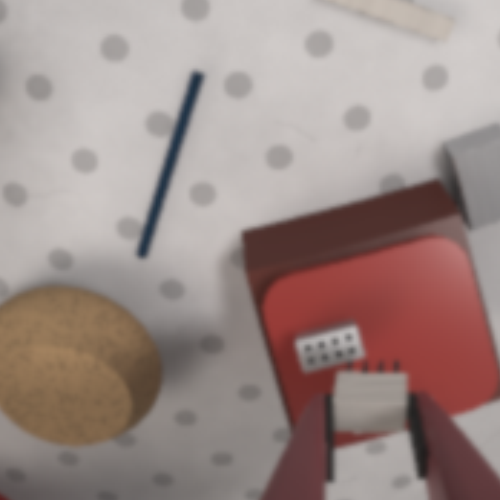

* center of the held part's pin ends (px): [373, 368]
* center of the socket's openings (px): [330, 349]
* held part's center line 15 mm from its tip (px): [370, 404]
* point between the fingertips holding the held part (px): [369, 405]
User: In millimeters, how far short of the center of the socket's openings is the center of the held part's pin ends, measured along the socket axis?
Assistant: Can't tell exactly when looking along the axis: about 4 to 25 mm. A side view would settle it.
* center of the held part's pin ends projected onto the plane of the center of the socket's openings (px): [367, 351]
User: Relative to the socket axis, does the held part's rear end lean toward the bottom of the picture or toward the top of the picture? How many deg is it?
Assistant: 18° down
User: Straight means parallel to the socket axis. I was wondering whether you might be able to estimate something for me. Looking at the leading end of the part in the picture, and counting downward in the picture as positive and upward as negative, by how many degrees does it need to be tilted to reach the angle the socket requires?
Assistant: +18°
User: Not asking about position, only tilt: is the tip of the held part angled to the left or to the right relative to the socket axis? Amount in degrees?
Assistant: 7° right
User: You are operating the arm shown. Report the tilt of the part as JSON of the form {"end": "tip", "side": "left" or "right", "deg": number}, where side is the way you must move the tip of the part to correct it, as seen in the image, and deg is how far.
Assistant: {"end": "tip", "side": "left", "deg": 7}
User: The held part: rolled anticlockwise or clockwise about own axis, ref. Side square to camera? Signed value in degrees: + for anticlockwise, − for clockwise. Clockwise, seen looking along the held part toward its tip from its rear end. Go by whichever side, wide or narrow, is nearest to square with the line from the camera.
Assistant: 3
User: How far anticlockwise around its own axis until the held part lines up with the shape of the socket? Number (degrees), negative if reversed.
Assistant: 15
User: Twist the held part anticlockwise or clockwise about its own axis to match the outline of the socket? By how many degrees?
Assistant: 15° anticlockwise
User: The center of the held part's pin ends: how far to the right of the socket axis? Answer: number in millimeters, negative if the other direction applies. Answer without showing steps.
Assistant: 9.3
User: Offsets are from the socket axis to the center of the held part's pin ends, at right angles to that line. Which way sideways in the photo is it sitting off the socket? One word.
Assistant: right
